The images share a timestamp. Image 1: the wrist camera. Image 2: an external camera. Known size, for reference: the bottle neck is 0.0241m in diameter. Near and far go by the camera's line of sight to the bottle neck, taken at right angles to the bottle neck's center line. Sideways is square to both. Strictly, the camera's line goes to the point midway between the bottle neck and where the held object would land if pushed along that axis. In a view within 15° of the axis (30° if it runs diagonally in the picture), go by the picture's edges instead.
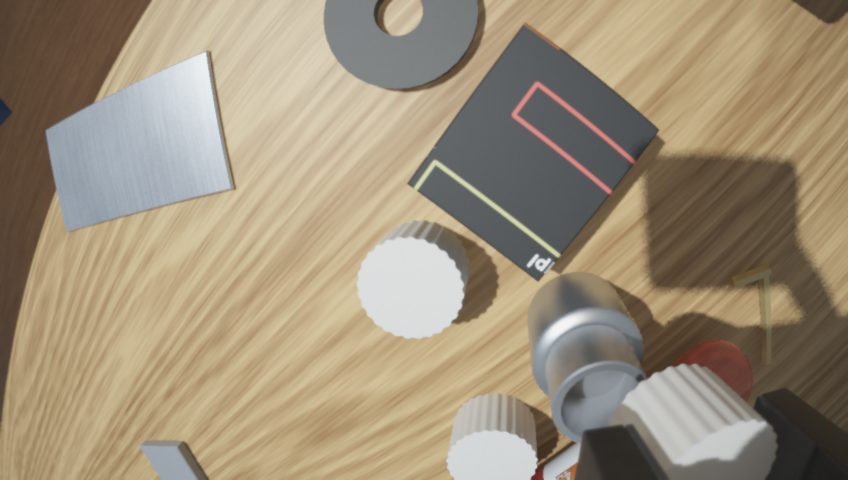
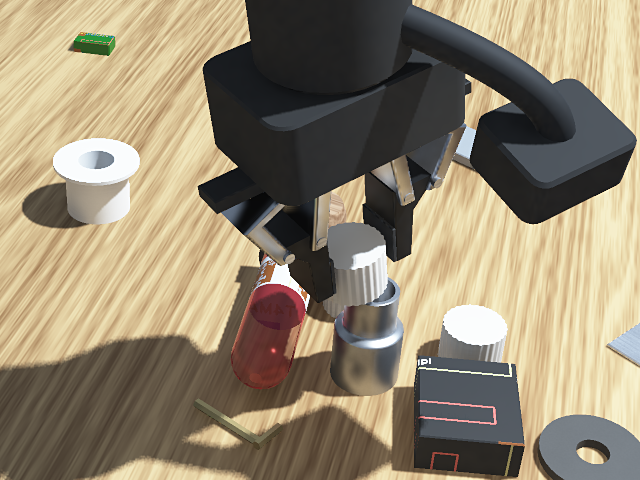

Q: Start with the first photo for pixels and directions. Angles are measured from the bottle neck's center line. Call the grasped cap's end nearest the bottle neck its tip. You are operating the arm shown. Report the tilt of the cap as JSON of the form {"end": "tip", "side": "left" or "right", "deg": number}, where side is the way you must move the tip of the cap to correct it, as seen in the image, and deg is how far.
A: {"end": "tip", "side": "right", "deg": 10}

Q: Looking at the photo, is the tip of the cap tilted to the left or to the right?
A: To the left.

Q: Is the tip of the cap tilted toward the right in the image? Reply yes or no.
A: no

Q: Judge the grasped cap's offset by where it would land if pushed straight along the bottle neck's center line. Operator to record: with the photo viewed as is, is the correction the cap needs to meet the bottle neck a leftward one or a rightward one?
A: Leftward
